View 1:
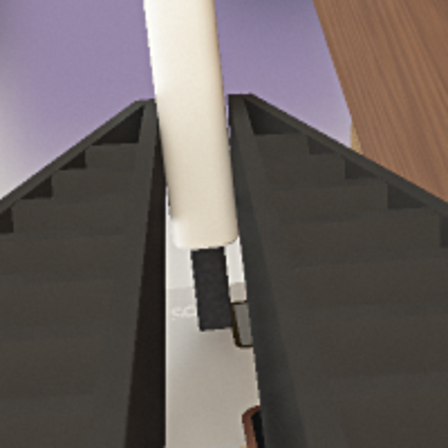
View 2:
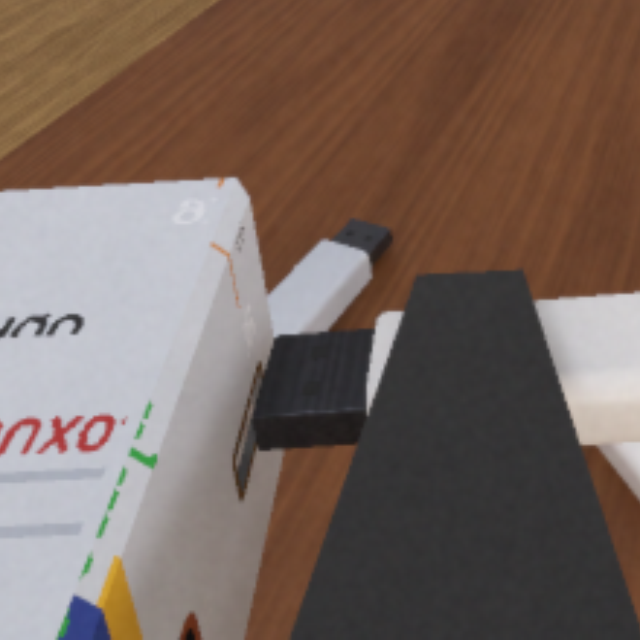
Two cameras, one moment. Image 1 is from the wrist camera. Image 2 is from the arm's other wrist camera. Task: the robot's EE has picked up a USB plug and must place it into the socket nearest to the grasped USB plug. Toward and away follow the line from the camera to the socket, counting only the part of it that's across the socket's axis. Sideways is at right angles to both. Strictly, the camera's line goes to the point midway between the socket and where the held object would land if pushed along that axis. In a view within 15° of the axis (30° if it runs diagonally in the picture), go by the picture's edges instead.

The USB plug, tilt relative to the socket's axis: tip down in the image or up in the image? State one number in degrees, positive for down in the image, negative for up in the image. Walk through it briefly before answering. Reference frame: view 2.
Tip at (266,390)
30 mm back along its center line: (545,370)
If it were straight, that would be at (545,375)
The difference has a component of 5.4 px up in the image
At about 10.34 px/mm, that's 5.4 / 10.34 = 0.5 mm
Its back end leans asin(0.5 / 30) = 1° that way, so its tip points down in the image
Answer: 1
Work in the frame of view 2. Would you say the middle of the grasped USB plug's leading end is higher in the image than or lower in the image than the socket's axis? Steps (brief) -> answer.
Tip at (266,390), socket at (250,428)
Gap along the axis ≈ 2.6 mm
Pushed straight in, it lands at (243,391)
Its miss has a component of 36.7 px up in the image
Scale that way ≈ 10.25 px/mm
Offset = 36.7 / 10.25 = 3.6 mm
Answer: Higher
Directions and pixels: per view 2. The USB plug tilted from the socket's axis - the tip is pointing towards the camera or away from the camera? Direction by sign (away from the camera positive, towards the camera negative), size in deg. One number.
2
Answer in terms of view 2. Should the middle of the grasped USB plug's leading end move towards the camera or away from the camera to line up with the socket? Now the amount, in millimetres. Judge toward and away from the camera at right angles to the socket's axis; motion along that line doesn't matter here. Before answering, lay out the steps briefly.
View 2: tip at (266,390), socket at (250,428)
View 1: tip at (214,309), socket at (255,322)
Let g be the gap along the axis, d the offset away from view 2's camera, and s the offset downward in view 2
s ≈ -3.6 mm
In view 2 it looks 1.5 mm out along the axis: 0.97 g + 0.25 d = 1.5
In view 1 it looks -5.3 mm across the axis (right is positive): 0.66 d + 0.75 s = -5.3
Solving: g = 2.6 mm, d = -3.9 mm
Answer: 3.9 mm away
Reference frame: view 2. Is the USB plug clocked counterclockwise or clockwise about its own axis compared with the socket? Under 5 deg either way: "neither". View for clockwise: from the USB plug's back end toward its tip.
neither
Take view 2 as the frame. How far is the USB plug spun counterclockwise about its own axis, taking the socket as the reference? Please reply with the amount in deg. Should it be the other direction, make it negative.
-2
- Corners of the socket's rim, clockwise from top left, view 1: (233,304), (267,301), (278,342), (241,345)
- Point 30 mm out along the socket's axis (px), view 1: (241,112)
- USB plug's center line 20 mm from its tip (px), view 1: (199,171)
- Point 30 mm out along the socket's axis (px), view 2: (523,413)
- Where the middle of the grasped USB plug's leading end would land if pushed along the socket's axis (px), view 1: (216,327)
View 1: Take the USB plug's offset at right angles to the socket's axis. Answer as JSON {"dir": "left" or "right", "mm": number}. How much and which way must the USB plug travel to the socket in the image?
{"dir": "right", "mm": 5.4}
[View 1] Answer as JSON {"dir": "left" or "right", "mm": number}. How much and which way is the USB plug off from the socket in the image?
{"dir": "left", "mm": 5.4}
